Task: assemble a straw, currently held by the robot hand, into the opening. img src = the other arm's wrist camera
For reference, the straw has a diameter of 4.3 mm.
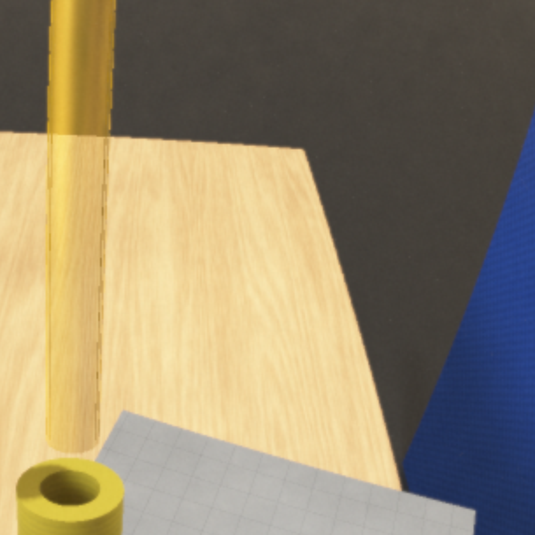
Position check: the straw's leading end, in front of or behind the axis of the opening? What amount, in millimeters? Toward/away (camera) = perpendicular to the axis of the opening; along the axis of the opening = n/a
Behind, 1.7 mm
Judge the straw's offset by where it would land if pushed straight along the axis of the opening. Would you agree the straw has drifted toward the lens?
No
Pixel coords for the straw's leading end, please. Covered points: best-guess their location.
(72, 438)
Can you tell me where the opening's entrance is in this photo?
(70, 487)
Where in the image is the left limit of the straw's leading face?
(46, 438)
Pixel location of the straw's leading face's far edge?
(72, 424)
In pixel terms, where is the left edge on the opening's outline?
(39, 487)
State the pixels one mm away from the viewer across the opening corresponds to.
7.2
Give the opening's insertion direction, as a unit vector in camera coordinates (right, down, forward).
[-0.05, 0.93, 0.36]
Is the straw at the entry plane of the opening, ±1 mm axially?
No
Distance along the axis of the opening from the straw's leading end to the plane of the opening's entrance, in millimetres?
3.7 mm
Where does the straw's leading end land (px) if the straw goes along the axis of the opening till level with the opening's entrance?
(72, 475)
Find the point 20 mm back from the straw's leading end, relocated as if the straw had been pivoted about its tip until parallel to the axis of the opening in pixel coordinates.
(76, 197)
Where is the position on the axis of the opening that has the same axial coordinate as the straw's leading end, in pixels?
(70, 450)
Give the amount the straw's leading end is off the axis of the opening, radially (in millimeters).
1.7 mm
